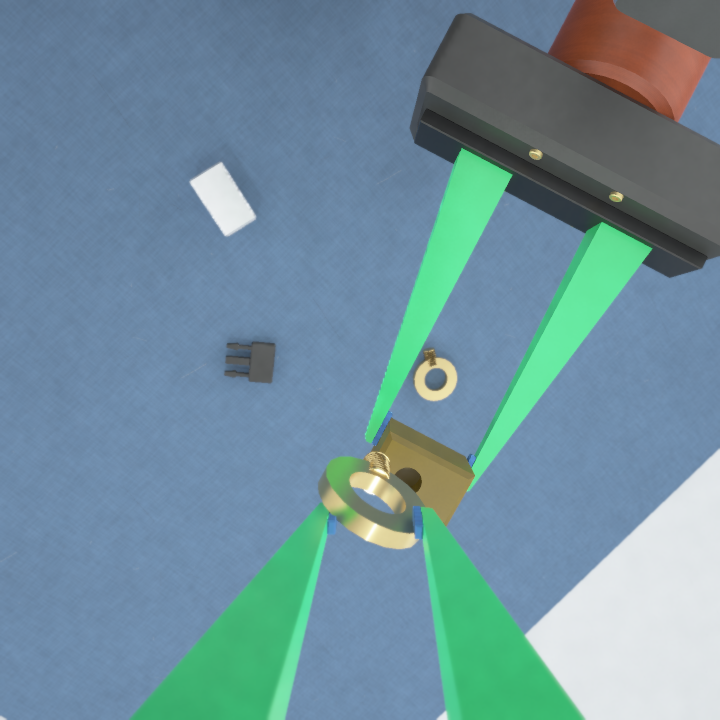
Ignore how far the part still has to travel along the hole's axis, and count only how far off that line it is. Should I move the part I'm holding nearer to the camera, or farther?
I should move it farther.

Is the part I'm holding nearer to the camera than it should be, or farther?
It's nearer than it should be.

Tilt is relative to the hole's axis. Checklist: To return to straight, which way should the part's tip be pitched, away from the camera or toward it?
The tip should be pitched 9° away from the camera.

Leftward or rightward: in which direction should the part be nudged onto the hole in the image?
Rightward

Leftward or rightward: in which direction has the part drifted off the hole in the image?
Leftward

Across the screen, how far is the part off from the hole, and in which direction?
11 mm to the left
